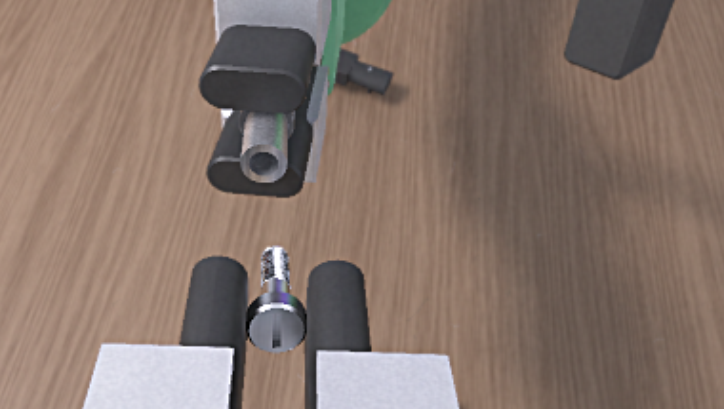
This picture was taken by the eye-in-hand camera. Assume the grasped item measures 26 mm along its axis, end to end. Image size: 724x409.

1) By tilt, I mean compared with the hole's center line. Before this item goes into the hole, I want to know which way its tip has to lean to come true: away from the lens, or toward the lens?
Toward the lens

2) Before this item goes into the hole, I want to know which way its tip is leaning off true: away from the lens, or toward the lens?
Away from the lens

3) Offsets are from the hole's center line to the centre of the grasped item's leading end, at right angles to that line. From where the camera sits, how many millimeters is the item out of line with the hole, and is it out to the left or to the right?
3.5 mm, to the right

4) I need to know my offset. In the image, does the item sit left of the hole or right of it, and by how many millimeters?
Right of it, 3.5 mm

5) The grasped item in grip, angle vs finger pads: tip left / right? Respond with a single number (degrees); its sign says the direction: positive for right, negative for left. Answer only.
-2.2

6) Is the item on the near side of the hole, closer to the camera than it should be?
No

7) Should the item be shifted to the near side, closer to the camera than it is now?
Yes
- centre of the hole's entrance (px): x=263, y=164
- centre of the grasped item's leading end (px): x=274, y=257
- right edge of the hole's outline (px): x=278, y=164
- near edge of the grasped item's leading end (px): x=275, y=245
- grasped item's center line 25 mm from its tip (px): x=276, y=326
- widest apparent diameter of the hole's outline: 29 px
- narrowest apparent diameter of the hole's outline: 24 px
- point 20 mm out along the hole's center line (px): x=259, y=222
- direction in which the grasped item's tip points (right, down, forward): [-0.03, -0.47, 0.88]
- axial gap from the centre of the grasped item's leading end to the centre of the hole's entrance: 11.9 mm
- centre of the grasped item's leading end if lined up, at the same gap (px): x=261, y=197
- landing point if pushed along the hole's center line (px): x=276, y=222
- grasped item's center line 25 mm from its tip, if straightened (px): x=270, y=346
